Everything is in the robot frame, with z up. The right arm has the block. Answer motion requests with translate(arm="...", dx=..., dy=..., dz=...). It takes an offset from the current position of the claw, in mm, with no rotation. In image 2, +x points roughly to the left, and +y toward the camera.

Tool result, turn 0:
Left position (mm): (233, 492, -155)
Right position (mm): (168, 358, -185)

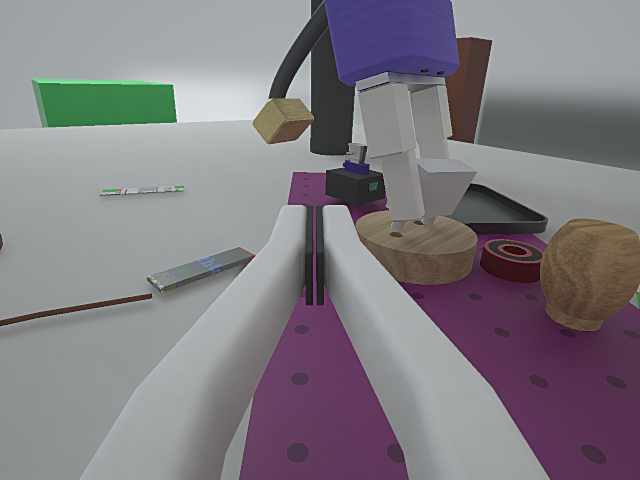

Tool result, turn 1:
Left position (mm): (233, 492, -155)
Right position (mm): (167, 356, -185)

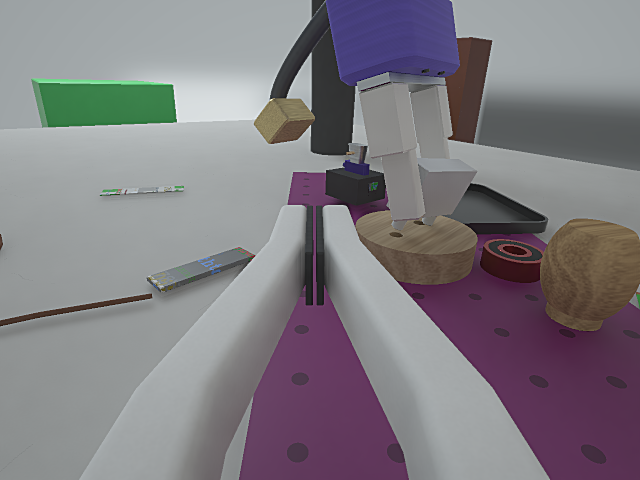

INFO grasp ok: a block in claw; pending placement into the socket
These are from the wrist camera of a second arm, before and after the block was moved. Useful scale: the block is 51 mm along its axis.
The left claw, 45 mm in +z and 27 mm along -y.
translate(arm="left", dx=0, dy=-27, dz=45)
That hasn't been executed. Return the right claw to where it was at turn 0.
translate(arm="right", dx=1, dy=2, dz=0)
